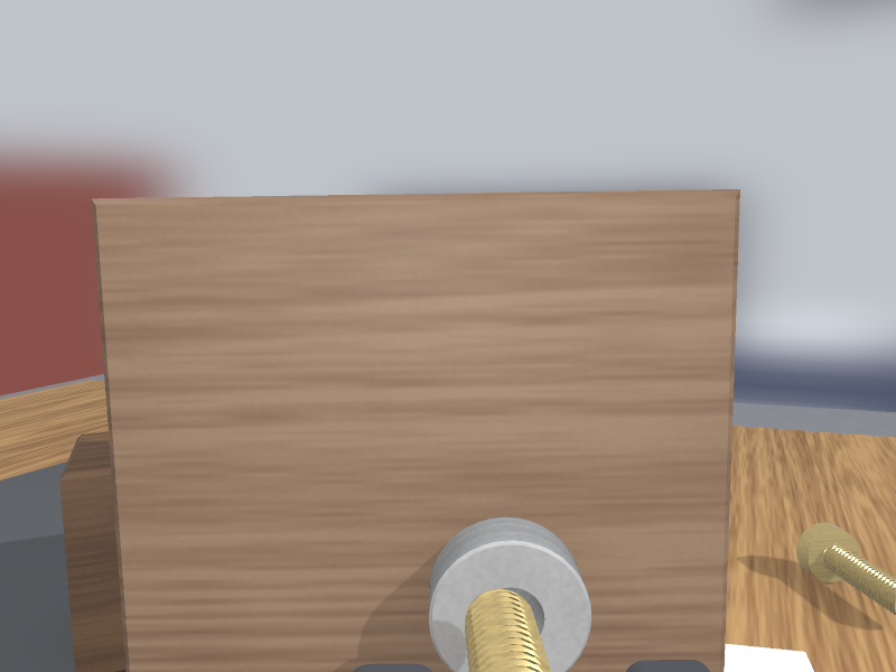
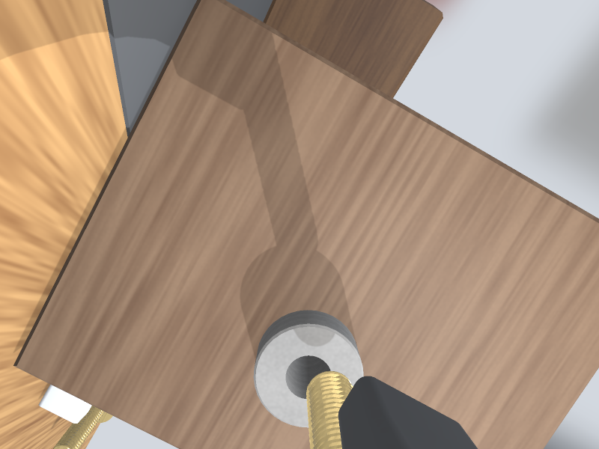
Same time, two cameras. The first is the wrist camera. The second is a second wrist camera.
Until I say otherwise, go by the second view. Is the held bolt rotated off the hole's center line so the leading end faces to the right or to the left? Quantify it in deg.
left, 1°
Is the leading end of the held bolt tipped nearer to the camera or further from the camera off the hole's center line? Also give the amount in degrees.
nearer, 2°
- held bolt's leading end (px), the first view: (498, 621)
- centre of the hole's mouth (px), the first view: (510, 620)
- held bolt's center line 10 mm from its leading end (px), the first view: (508, 669)
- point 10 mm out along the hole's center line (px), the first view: (519, 667)
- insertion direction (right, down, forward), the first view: [-0.01, -0.12, 0.99]
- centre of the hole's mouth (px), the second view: (308, 377)
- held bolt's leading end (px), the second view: (329, 391)
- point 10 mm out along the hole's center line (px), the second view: (310, 406)
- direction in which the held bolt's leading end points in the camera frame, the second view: [-0.02, -0.18, 0.98]
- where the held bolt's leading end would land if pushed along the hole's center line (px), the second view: (327, 376)
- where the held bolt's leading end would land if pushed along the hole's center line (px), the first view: (495, 597)
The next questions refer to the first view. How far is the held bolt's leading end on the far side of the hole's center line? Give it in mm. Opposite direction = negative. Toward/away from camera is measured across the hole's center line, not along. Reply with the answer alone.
-3
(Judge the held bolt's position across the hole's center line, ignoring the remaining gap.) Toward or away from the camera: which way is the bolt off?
Toward the camera
